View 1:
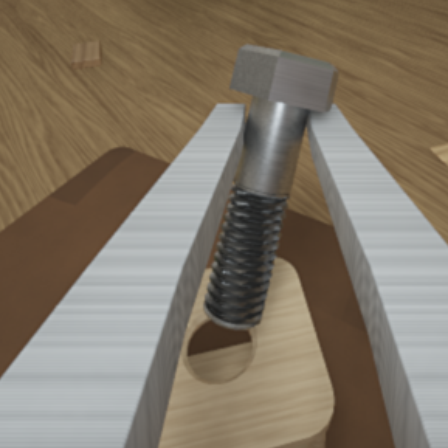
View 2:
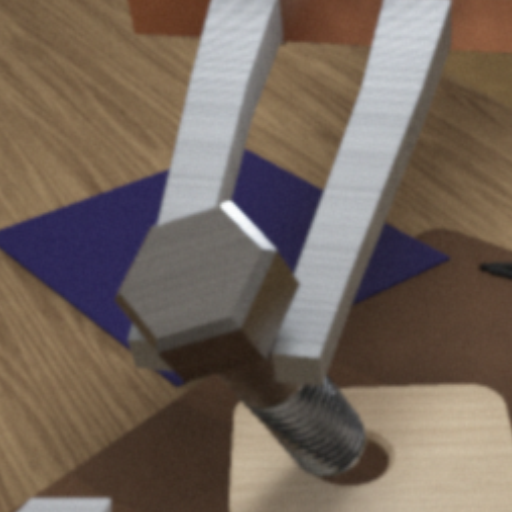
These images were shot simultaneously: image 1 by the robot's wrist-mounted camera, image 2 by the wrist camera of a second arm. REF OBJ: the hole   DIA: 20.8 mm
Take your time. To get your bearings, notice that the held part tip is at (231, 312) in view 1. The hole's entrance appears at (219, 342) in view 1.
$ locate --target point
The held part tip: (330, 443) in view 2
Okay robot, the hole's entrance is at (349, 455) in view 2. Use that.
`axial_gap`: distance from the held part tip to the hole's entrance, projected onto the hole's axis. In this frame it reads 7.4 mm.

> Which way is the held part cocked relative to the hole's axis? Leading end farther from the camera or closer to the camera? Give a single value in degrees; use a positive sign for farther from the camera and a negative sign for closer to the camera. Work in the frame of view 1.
-26

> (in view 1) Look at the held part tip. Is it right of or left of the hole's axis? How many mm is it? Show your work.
Leading end at (231, 312), hole at (219, 342)
Gap along the axis ≈ 7.4 mm
Pushed straight in, it lands at (232, 327)
Its miss has a component of 14.4 px right
Scale that way ≈ 3.17 px/mm
Offset = 14.4 / 3.17 = 4.5 mm
Answer: Right, 4.5 mm

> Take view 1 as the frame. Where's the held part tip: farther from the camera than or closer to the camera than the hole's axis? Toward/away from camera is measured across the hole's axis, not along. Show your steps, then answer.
View 1: leading end at (231, 312), hole at (219, 342)
View 2: leading end at (330, 443), hole at (349, 455)
Let g be the gap along the axis, d the offset away from view 1's camera, and s the offset to the right in view 1
s ≈ 4.5 mm
In view 1 it looks 7.3 mm out along the axis: 0.53 g + 0.85 d - 0.02 s = 7.3
In view 2 it looks 3.3 mm out along the axis: 0.78 g - 0.63 d + 0.01 s = 3.3
Solving: g = 7.4 mm, d = 4.1 mm
Answer: Farther
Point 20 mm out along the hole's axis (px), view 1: (216, 300)
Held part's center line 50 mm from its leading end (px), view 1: (268, 157)
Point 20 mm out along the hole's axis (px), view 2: (348, 392)
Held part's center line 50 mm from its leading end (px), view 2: (255, 350)
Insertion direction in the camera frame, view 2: [0.03, 0.84, 0.54]
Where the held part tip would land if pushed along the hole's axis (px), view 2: (331, 465)

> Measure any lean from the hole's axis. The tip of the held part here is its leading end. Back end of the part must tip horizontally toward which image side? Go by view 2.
Right

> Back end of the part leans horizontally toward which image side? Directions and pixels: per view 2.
Left
